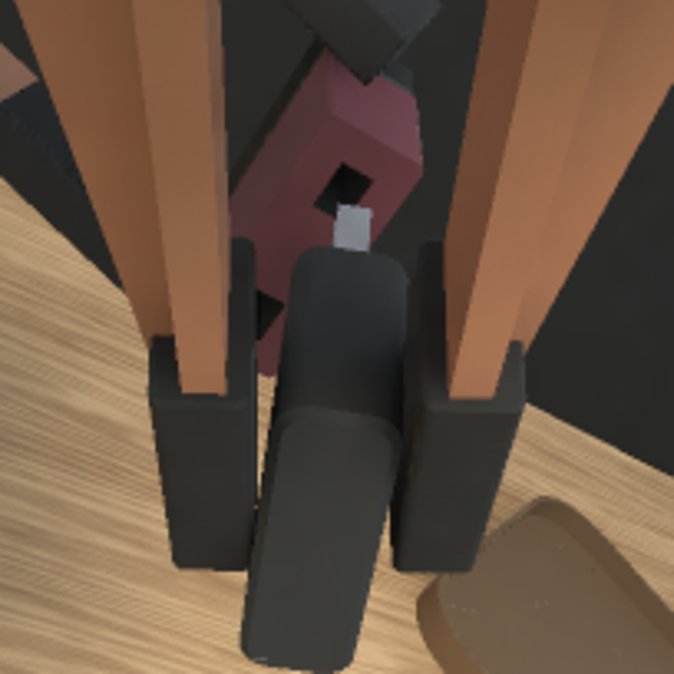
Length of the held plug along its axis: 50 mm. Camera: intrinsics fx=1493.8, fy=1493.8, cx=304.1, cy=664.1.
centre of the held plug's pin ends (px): (337, 304)
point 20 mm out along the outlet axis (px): (299, 345)
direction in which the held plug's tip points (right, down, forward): [0.06, -0.71, 0.70]
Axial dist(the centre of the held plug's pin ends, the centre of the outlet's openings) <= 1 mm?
no
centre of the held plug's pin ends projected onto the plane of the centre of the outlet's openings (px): (335, 253)
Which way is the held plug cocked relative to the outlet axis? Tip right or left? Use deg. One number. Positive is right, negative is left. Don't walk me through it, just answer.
4
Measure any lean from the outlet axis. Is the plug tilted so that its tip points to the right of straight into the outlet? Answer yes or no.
yes
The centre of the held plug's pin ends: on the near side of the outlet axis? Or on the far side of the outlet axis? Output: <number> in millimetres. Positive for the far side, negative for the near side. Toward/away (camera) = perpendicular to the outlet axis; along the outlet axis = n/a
-0.3
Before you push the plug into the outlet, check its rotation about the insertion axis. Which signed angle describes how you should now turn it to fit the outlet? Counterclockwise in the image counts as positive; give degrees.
-24°
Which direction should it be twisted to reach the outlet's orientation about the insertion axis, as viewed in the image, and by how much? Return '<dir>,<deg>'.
clockwise,24
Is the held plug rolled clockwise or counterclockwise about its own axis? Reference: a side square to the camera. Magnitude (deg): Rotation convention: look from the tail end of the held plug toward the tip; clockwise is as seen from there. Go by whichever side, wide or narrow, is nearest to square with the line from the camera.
4° clockwise
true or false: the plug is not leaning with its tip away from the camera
false
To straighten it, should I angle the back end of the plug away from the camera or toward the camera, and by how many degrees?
Away from the camera, 3 degrees
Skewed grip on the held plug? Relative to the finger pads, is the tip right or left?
right
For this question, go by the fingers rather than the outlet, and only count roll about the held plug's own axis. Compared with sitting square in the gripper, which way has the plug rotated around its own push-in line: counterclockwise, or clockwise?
It has rotated clockwise, by 7 degrees.
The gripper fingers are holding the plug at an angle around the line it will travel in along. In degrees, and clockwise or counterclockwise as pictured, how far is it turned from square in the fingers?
7 degrees, clockwise
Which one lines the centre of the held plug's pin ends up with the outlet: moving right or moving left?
left
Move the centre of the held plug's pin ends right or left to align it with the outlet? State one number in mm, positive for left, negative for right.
5.0
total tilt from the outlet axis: 5°
